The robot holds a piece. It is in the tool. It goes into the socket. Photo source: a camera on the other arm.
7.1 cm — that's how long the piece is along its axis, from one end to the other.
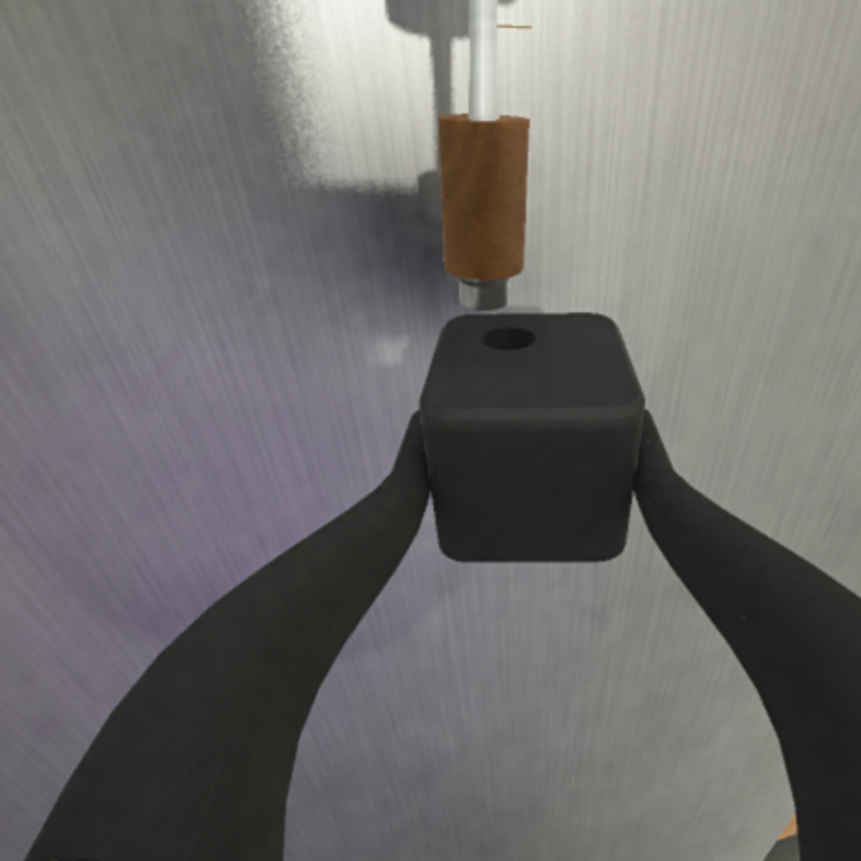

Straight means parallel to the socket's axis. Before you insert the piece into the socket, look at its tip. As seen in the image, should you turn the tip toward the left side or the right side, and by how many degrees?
The right side, 3 degrees
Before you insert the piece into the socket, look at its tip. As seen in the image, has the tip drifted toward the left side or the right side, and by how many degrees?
The left side, 3 degrees
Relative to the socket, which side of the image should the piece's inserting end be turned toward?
Right
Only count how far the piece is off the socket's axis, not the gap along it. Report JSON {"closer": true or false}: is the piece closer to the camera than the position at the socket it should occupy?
{"closer": false}
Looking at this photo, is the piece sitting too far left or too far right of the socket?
It's sitting too far left.
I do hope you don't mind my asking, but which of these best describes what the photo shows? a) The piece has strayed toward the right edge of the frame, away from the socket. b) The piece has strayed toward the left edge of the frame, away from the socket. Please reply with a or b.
b
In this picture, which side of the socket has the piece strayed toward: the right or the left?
It has strayed toward the left.
